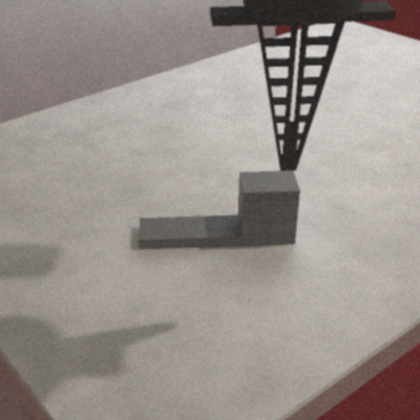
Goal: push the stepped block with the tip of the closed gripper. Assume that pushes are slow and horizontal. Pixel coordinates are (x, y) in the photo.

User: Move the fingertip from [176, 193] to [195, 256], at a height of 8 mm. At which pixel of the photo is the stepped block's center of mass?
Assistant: [246, 214]

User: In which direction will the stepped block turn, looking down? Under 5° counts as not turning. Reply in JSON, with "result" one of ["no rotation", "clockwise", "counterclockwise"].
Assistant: {"result": "counterclockwise"}
